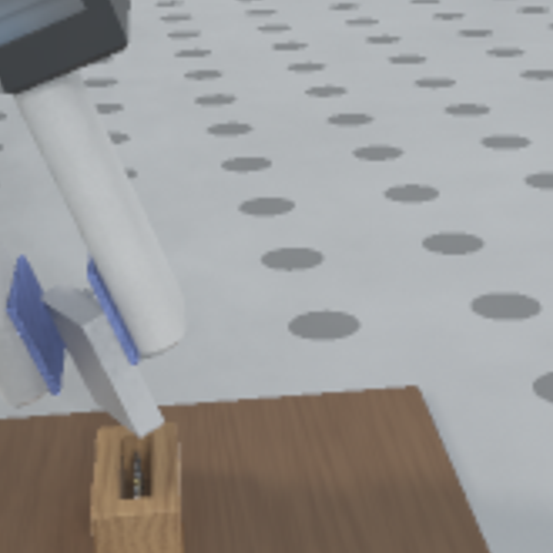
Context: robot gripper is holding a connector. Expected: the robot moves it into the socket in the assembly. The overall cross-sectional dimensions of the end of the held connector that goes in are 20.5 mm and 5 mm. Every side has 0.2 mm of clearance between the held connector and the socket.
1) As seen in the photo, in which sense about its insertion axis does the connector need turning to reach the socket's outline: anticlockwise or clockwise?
clockwise
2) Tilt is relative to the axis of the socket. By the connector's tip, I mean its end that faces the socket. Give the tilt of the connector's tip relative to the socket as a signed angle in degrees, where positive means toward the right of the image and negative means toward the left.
+19°
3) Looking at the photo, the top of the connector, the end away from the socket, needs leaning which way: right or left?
right
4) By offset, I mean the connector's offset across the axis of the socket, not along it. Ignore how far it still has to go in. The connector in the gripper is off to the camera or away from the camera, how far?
Away from the camera, 8 mm.
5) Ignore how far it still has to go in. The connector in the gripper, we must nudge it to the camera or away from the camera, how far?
To the camera, 8 mm.
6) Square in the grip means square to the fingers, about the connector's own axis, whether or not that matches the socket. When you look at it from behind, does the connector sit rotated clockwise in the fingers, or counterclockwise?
counterclockwise
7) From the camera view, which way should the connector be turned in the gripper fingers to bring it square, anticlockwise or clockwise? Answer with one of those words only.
clockwise
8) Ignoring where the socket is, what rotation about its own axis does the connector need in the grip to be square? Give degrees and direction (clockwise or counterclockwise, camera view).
25° clockwise
